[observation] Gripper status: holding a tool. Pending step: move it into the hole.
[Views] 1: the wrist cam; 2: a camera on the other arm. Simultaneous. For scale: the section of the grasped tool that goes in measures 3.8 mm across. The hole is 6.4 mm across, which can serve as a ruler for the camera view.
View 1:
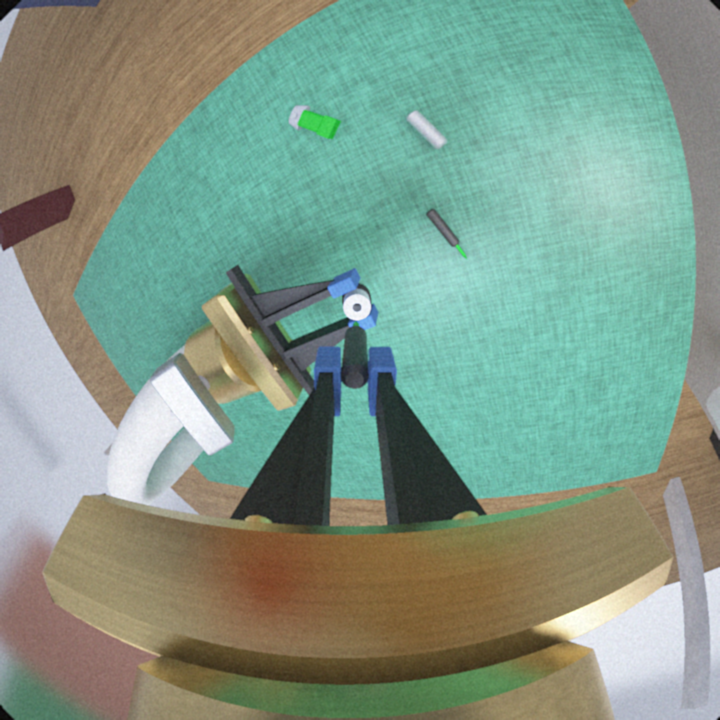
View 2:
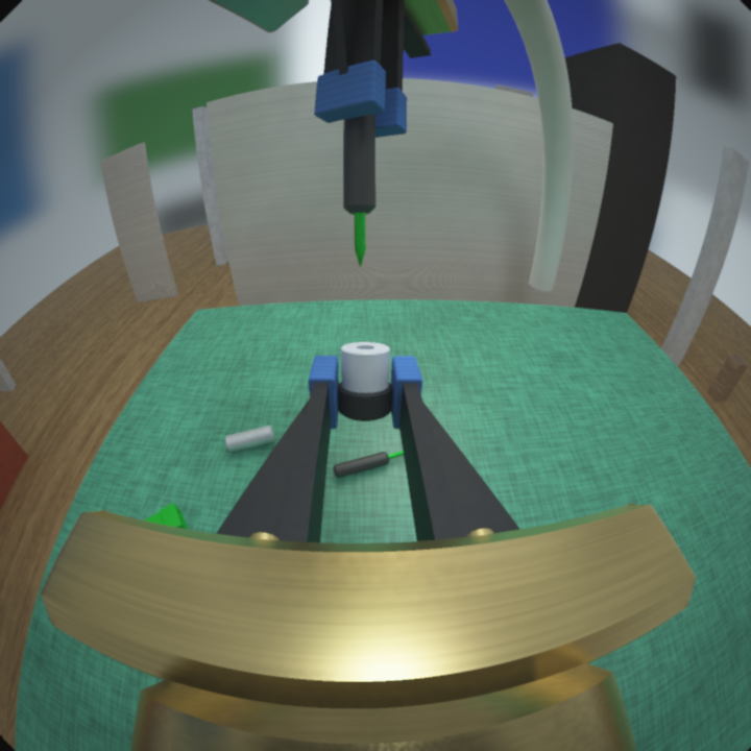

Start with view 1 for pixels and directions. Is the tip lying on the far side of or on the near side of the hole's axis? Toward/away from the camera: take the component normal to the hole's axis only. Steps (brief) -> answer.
View 1: tip at [356, 321], hole at [357, 307]
View 2: tip at [360, 266], hole at [365, 347]
Let g be the gap along the axis, d the offset away from view 1's camera, and s the offset to the right in view 1
s ≈ -0.9 mm
In view 1 it looks 7.5 mm out along the axis: 0.33 g + 0.94 d + 0.01 s = 7.5
In view 2 it looks 27.1 mm out along the axis: 0.97 g - 0.09 d + 0.22 s = 27.1
Solving: g = 28.0 mm, d = -1.8 mm
Final answer: Near side

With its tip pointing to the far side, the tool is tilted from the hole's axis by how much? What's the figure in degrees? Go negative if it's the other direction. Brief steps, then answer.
If it were straight, the tool would be seen about 22° from end-on
It's seen about 20° from end-on
Its tail end leans 22 - 20 = 2° to the near side, so its tip points to the far side
Final answer: +2

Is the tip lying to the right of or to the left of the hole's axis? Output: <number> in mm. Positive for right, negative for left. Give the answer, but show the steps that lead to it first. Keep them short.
Tip at [356, 321], hole at [357, 307]
Gap along the axis ≈ 28.0 mm
Pushed straight in, it lands at [355, 304]
Its miss has a component of 1.5 px left
Scale that way ≈ 1.59 px/mm
Offset = 1.5 / 1.59 = 0.9 mm
Final answer: -0.9
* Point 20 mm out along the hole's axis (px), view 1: [357, 319]
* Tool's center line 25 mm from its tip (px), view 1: [355, 339]
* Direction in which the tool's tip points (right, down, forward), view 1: [-0.02, -0.47, 0.88]
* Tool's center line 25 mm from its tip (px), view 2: [359, 193]
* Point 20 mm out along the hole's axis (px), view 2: [366, 289]
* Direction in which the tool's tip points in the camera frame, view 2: [0.01, 0.94, 0.34]
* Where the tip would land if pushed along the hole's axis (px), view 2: [359, 347]
